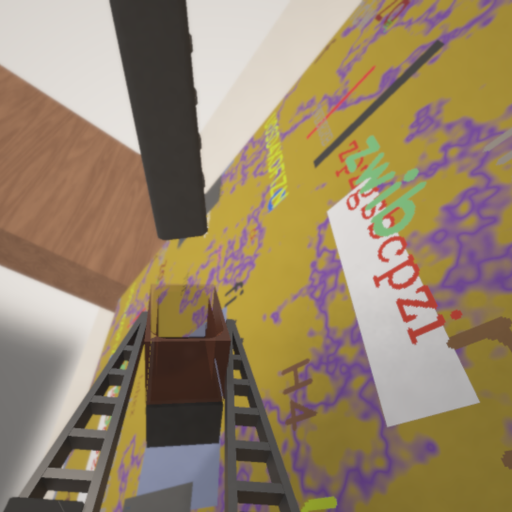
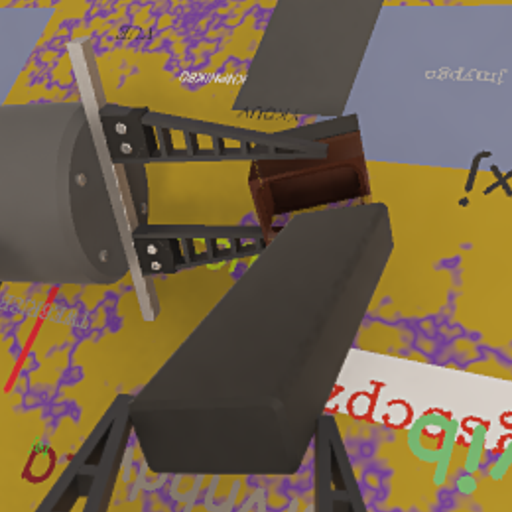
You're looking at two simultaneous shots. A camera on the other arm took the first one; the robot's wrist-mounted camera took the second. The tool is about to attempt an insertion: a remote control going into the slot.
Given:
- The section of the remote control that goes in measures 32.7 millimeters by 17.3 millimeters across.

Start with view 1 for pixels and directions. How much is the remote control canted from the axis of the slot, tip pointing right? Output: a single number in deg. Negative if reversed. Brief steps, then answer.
Tip at (181,218)
50 mm back along its center line: (157,57)
If it were straight, that would be at (186,60)
The difference has a component of 27.2 px left
At about 3.41 px/mm, that's 27.2 / 3.41 = 8.0 mm
Its back end leans asin(8.0 / 50) = 9° that way, so its tip points right
Final answer: 9

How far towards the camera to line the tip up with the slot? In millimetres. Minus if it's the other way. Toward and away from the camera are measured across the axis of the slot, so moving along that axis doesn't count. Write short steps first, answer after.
View 1: tip at (181,218), slot at (185,308)
View 2: tip at (343,231), slot at (313,203)
Let g be the gap along the axis, d the offset away from view 1's camera, and s the offset to the right in view 1
s ≈ -2.9 mm
In view 1 it looks 33.7 mm out along the axis: 0.87 g + 0.49 d + 0.01 s = 33.7
In view 2 it looks 10.0 mm across the axis (right is positive): 0.99 d + 0.15 s = 10.0
Solving: g = 32.8 mm, d = 10.5 mm
Final answer: 10.5

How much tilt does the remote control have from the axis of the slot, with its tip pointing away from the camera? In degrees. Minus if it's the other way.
13

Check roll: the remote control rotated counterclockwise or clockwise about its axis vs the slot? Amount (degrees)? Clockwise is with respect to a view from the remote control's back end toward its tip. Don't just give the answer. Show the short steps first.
Across its tip, its midline runs from (161,220) to (200,215)
Matched to the slot, that would run from (161,220) to (200,215)
So it's rolled about 0°
Final answer: 0°

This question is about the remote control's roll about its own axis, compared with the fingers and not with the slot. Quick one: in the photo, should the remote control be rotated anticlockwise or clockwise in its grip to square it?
It should be rotated clockwise in its grip.

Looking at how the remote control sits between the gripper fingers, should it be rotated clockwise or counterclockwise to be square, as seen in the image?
Clockwise
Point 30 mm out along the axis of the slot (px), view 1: (188,233)
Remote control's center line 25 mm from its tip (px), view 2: (326,258)
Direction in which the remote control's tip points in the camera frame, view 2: [0.29, -0.45, 0.84]
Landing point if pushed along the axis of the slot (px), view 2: (339,192)
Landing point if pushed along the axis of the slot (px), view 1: (178,295)

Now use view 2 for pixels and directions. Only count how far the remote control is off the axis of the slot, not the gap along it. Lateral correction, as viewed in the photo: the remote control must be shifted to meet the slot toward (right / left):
Left
